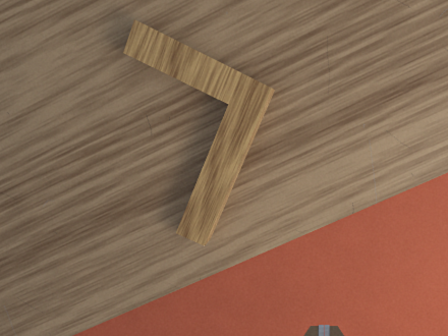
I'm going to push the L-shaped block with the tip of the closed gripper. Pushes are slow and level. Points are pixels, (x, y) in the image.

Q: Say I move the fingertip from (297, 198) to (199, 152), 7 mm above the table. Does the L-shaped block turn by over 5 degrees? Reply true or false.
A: true

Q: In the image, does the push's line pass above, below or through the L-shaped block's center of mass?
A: Below it

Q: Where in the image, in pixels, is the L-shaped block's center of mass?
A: (210, 126)

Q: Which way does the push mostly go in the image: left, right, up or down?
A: left
